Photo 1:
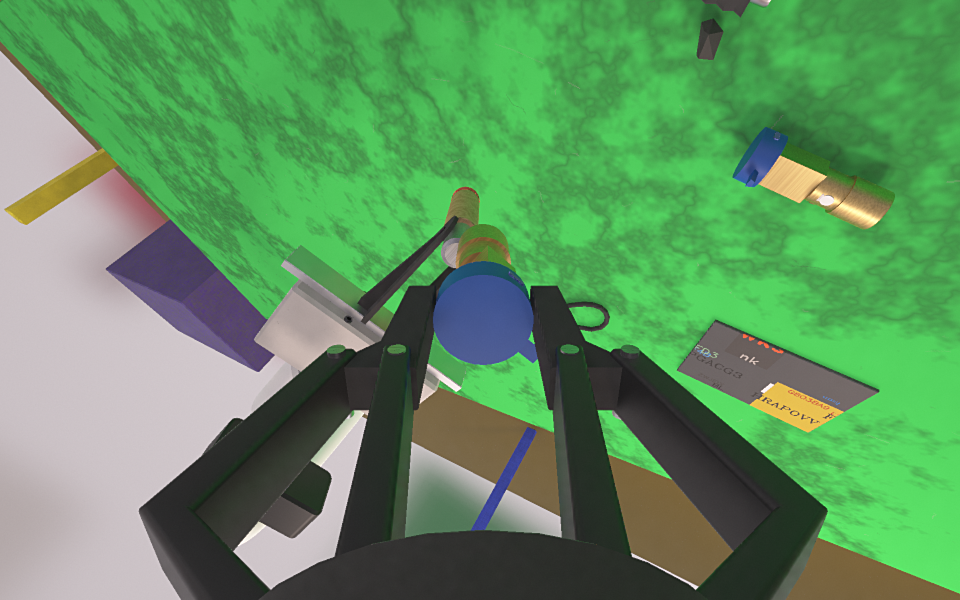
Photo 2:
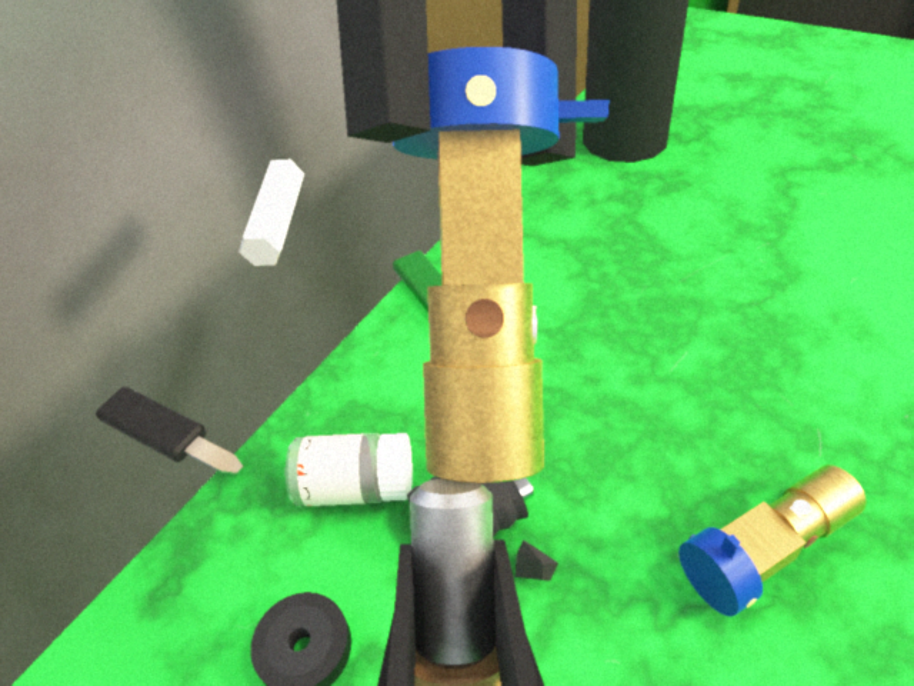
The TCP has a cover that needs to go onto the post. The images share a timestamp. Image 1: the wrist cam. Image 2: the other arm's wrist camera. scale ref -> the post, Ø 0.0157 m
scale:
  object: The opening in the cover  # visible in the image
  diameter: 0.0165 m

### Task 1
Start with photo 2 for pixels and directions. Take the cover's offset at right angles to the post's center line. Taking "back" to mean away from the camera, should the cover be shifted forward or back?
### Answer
forward

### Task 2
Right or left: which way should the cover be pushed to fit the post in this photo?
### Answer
It should be pushed to the left.
